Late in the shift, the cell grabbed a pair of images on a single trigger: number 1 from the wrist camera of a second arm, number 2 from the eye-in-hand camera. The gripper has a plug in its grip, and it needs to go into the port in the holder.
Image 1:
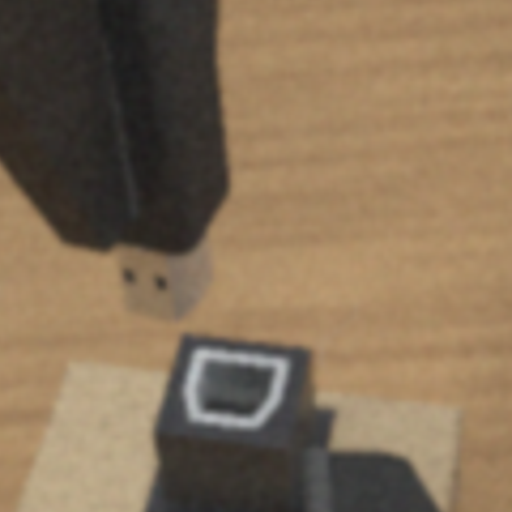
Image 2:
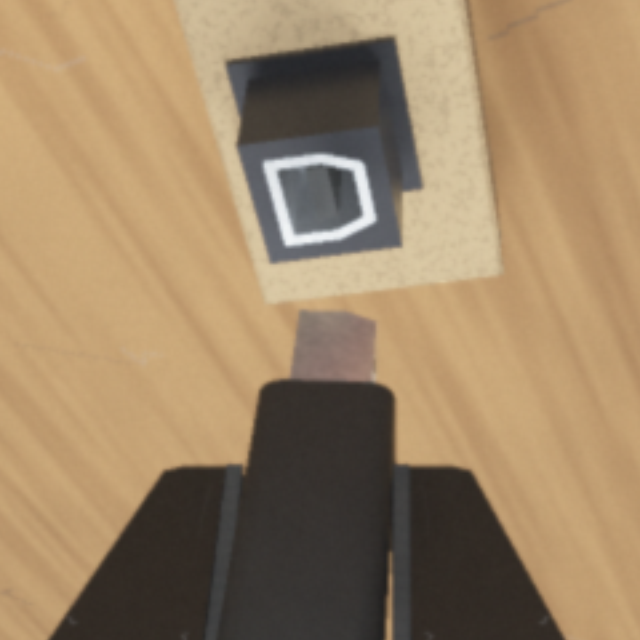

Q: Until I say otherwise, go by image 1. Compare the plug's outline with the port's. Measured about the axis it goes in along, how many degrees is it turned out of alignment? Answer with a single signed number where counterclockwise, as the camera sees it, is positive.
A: -9 degrees
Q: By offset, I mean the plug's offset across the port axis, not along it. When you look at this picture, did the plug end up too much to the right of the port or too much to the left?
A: left
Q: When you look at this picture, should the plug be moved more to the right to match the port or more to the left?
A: right
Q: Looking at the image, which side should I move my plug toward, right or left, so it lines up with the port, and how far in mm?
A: Right, 5.9 mm
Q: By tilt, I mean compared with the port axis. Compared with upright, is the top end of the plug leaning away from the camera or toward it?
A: away
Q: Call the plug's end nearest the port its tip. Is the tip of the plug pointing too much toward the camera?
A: Yes
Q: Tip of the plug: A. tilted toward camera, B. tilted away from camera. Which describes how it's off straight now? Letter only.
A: A
